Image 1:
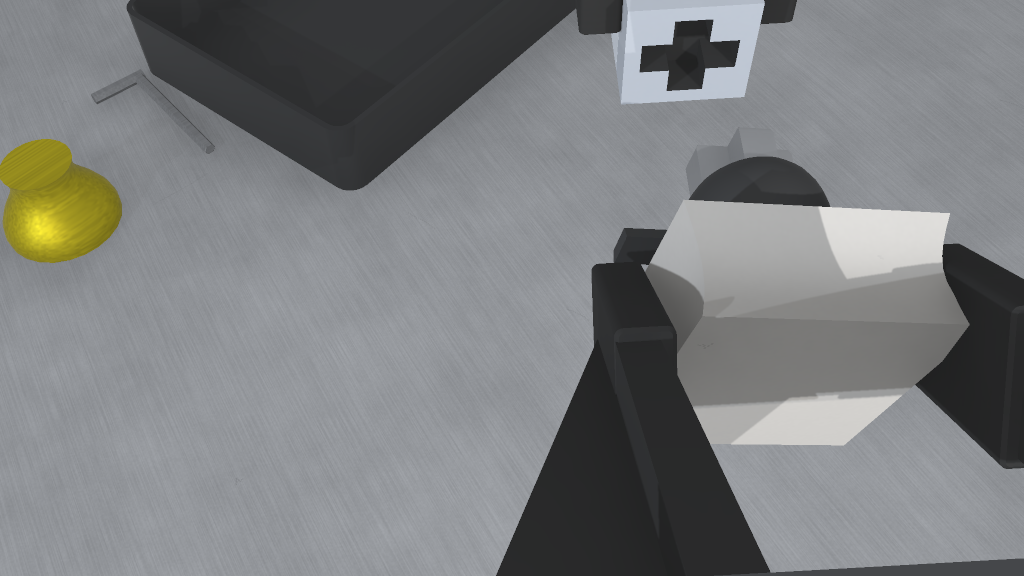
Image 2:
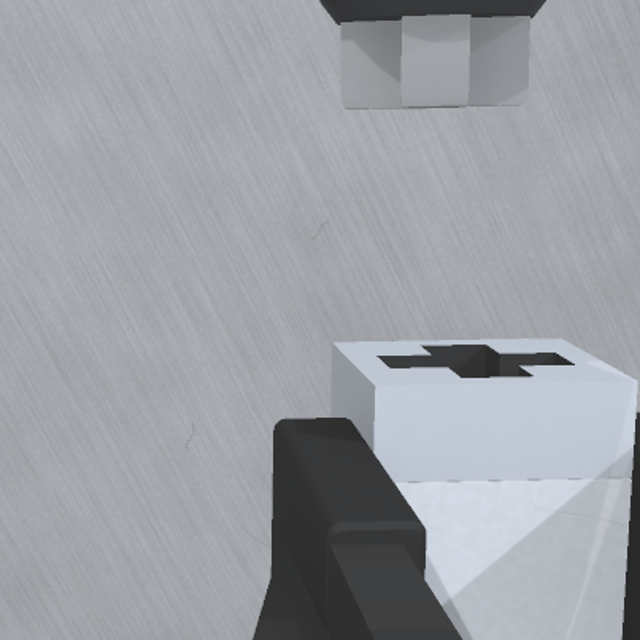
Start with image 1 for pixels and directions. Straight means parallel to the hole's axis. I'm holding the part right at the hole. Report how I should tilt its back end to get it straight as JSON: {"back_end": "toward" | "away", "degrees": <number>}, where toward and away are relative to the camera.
{"back_end": "toward", "degrees": 3}
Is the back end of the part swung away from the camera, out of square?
Yes
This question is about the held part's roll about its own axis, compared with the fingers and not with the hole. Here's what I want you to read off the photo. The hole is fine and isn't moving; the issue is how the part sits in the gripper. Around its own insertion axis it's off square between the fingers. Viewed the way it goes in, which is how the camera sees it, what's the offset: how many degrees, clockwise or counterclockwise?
11 degrees clockwise
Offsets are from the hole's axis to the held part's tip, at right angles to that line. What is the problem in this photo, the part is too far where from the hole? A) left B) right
B
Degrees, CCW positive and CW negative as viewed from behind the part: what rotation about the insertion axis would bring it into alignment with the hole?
11°
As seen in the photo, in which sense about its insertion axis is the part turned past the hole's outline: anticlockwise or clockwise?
clockwise
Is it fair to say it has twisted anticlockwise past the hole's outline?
No
